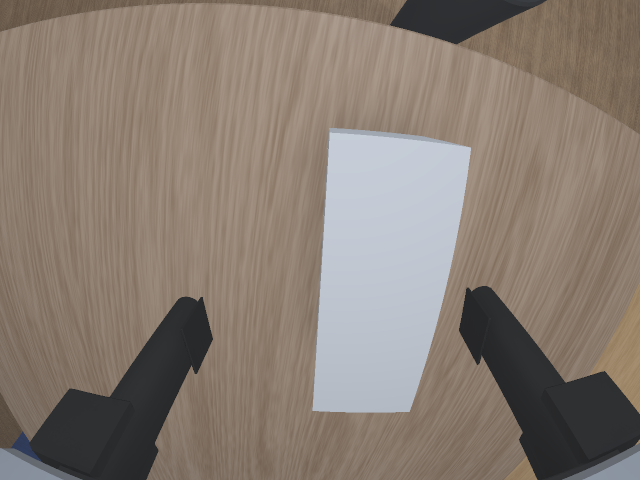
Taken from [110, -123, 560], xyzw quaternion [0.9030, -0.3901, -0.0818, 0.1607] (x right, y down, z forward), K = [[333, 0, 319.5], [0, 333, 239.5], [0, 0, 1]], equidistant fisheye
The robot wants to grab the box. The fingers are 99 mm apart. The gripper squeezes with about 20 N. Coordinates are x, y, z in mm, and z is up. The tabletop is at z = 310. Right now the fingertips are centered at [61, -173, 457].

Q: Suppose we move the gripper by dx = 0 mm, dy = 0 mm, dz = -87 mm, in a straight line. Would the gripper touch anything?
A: Yes

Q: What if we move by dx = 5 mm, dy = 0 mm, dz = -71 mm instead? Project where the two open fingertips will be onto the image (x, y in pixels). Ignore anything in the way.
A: [251, 244] and [424, 237]

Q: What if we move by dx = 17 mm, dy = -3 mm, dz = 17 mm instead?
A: [226, 323] and [517, 307]
